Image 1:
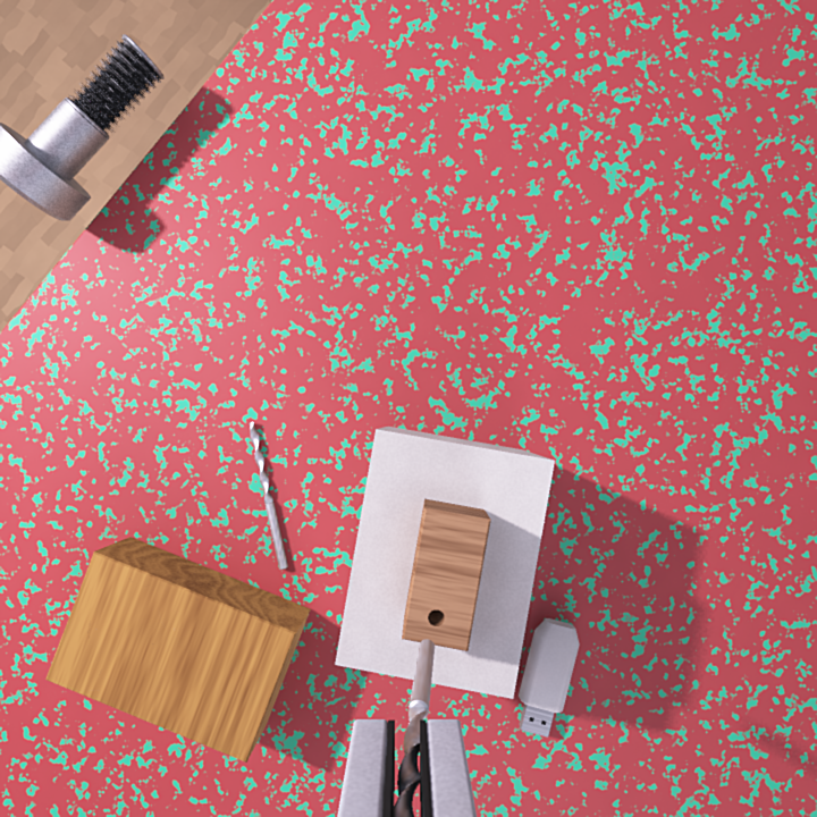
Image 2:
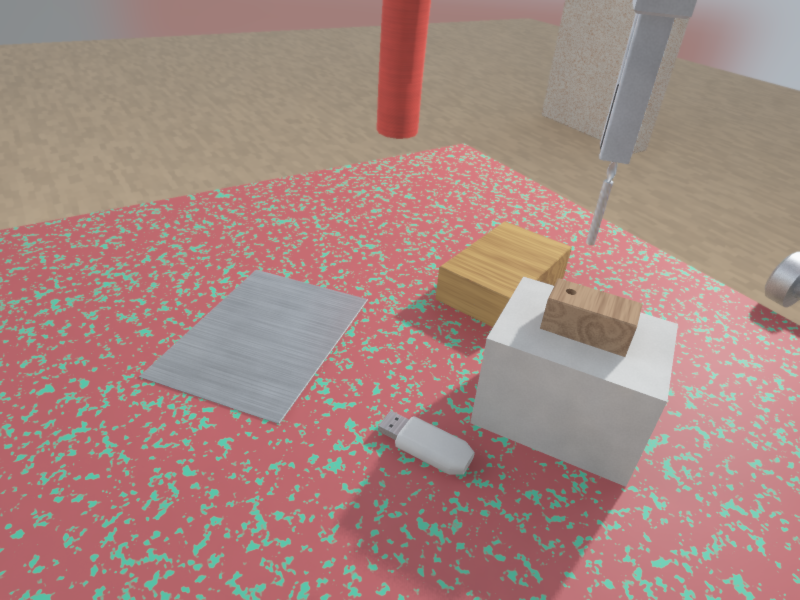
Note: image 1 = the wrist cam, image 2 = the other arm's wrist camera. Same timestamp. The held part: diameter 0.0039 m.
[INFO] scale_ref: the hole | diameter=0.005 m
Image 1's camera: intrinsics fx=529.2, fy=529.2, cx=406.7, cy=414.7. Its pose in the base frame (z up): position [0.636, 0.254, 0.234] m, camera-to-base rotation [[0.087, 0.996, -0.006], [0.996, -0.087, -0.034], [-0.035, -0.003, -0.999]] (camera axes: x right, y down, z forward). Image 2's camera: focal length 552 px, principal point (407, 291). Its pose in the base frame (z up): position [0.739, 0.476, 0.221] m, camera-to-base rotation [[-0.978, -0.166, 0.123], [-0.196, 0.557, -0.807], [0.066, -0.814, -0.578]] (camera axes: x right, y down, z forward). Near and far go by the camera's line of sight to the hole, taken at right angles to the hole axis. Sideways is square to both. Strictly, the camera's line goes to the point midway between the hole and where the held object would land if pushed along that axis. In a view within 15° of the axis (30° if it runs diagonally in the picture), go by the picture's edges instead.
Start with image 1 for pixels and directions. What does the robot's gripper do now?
Tilt the held part's rear end 3 degrees right, pivoting on its leading end. Move the held part 3 mm right and 2 mm farther from the camera. Then guide it straight in.
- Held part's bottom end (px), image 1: (427, 646)
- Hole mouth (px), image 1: (436, 618)
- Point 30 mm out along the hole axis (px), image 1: (438, 665)
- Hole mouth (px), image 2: (571, 291)
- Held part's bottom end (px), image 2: (590, 244)
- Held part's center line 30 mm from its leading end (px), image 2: (608, 180)
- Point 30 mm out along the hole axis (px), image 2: (587, 236)
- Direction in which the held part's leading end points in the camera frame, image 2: [-0.09, 0.84, 0.53]
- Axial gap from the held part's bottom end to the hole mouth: 25 mm
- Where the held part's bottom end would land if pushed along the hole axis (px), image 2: (576, 289)
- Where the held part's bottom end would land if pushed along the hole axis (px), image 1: (426, 609)
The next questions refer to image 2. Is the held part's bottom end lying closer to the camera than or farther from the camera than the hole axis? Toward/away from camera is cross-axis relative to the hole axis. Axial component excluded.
Farther
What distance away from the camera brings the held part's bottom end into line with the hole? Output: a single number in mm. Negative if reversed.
-3
